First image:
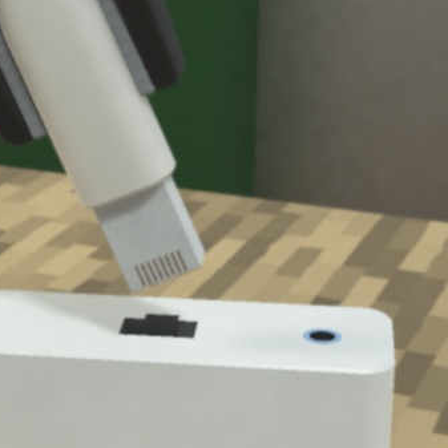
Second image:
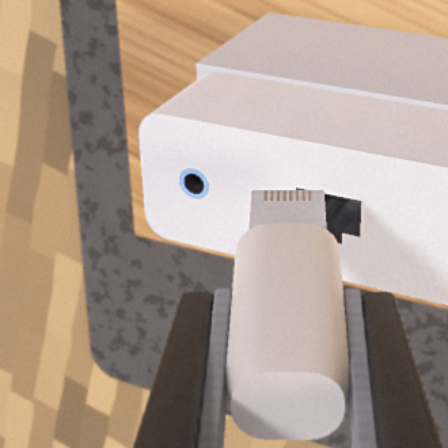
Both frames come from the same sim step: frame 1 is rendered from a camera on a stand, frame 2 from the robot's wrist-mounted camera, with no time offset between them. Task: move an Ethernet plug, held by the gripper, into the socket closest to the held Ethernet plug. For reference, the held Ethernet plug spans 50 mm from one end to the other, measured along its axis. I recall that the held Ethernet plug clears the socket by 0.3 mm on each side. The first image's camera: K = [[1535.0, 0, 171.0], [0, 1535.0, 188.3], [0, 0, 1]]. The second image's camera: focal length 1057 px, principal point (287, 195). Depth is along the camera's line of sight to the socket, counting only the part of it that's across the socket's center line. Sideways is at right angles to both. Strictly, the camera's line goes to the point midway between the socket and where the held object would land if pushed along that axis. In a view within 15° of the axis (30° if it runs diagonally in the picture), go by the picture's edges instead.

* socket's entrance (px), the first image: (158, 327)
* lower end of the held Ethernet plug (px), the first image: (169, 273)
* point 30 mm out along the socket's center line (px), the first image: (160, 148)
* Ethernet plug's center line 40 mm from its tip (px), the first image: (62, 37)
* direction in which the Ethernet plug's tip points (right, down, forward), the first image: [0.40, 0.89, 0.24]
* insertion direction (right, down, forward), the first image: [-0.01, 0.95, 0.30]
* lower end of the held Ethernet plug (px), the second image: (287, 207)
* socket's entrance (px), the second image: (327, 212)
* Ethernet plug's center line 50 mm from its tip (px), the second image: (287, 406)
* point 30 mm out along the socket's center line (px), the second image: (252, 301)
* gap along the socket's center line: 11.9 mm
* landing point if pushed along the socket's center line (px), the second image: (316, 176)
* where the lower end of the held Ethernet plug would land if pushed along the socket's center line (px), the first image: (168, 344)

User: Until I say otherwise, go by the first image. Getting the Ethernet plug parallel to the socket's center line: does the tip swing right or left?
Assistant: left

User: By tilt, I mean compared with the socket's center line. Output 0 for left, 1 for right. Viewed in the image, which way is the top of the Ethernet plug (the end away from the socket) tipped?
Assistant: 0

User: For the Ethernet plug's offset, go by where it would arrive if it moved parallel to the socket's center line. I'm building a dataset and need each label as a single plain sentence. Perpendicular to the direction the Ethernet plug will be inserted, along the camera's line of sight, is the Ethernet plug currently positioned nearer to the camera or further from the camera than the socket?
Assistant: It is positioned nearer to the camera.

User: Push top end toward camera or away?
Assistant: toward

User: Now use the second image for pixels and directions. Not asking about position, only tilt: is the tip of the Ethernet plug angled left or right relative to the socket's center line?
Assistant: left

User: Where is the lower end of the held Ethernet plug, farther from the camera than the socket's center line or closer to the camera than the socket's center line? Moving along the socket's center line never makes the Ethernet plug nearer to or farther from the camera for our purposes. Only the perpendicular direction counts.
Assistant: closer
